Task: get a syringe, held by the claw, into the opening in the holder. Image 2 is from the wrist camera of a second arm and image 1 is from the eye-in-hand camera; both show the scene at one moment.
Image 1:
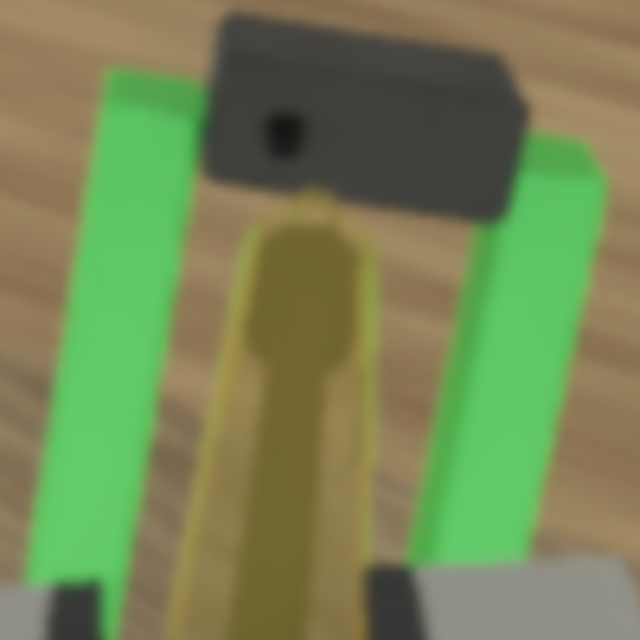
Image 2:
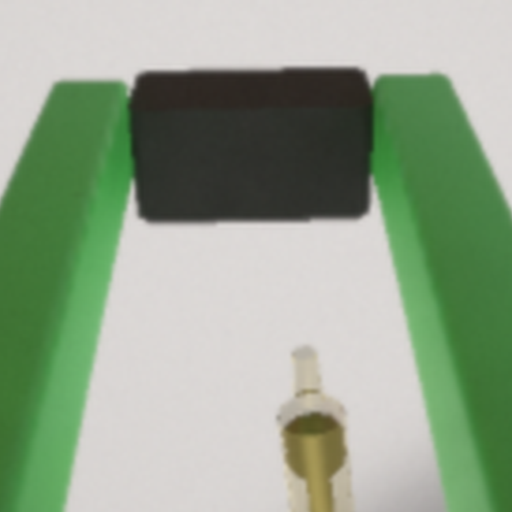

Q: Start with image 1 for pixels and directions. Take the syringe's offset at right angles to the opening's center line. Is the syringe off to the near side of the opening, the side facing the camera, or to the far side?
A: near
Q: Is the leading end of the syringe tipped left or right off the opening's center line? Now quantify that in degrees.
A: 5° right
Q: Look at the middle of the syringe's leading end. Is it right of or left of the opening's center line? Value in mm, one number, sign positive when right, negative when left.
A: 1.6
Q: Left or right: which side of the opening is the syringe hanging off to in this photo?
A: right
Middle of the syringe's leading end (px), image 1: (315, 209)
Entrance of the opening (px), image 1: (284, 135)
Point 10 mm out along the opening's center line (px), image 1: (289, 171)
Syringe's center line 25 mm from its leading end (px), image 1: (300, 340)
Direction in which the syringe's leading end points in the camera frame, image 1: [0.04, -0.25, 0.97]
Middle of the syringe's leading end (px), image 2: (304, 352)
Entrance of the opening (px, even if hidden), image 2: (312, 203)
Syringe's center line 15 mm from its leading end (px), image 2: (313, 432)
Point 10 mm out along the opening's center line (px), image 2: (312, 268)
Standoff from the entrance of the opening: 25.7 mm
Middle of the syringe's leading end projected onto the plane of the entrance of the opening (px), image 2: (304, 194)
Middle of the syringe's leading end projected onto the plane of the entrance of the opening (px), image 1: (299, 112)
